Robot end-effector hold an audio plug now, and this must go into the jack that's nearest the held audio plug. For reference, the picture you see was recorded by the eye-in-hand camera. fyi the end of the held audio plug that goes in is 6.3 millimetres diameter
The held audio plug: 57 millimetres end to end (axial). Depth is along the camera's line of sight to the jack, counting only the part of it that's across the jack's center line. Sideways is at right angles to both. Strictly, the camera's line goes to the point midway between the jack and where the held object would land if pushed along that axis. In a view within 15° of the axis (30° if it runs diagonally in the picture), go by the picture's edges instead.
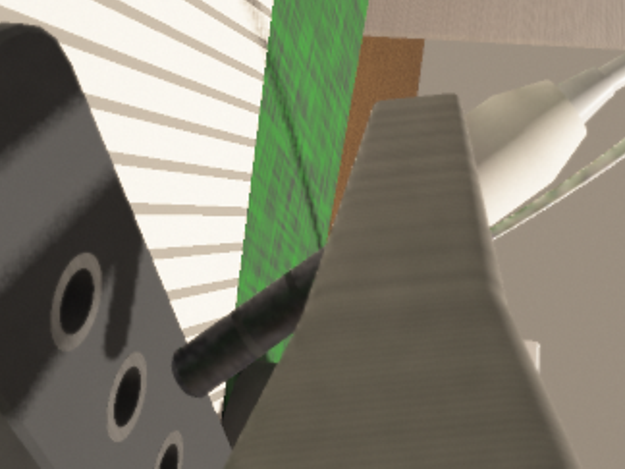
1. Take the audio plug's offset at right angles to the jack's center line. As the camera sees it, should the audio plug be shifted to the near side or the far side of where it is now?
the far side
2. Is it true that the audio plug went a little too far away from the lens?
No
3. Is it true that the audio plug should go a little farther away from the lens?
Yes
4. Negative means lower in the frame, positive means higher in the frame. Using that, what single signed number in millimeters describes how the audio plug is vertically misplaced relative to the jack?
+3 mm
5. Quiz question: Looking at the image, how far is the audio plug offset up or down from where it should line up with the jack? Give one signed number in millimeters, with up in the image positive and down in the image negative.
+3 mm
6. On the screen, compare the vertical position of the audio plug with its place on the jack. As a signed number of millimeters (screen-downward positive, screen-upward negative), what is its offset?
-3 mm
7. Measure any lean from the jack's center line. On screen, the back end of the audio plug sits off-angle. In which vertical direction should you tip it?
Down
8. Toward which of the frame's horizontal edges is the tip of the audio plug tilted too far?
Toward the bottom edge
